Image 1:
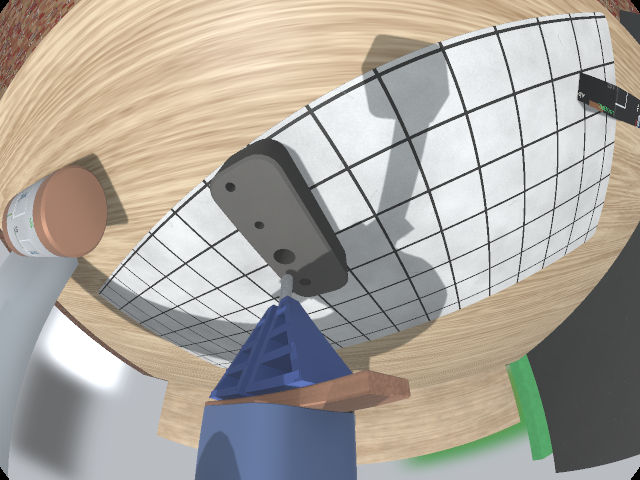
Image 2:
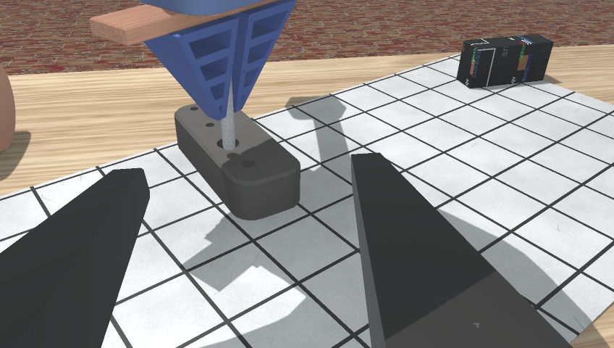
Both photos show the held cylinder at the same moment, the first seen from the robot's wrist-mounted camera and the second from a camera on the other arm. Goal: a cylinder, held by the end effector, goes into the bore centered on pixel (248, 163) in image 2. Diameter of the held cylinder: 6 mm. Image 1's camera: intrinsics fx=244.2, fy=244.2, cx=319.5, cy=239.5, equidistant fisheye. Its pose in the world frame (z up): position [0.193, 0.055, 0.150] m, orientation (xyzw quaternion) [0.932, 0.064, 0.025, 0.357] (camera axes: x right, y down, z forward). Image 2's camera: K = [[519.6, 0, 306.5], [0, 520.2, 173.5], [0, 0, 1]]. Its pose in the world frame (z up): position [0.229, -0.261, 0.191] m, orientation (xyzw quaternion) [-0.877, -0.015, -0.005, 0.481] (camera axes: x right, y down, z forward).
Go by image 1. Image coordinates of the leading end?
(287,275)
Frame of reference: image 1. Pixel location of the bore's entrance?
(305,282)
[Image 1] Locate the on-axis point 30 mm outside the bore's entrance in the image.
(302,329)
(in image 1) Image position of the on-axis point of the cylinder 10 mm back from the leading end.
(286,290)
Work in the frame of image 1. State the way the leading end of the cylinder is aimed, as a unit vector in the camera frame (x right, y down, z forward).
[0.00, -0.67, 0.74]
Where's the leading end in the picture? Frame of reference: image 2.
(229,149)
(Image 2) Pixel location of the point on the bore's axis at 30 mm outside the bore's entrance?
(245,105)
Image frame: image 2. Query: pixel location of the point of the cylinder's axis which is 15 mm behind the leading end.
(227,121)
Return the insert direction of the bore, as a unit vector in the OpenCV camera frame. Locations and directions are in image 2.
[-0.02, 0.84, 0.54]
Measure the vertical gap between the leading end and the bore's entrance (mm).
2.6 mm
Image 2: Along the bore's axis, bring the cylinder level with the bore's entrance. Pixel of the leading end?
(229,154)
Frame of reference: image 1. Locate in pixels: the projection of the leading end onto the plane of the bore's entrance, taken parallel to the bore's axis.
(288,271)
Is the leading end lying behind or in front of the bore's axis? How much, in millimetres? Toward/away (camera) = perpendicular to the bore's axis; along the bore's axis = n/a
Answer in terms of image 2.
behind, 9.2 mm
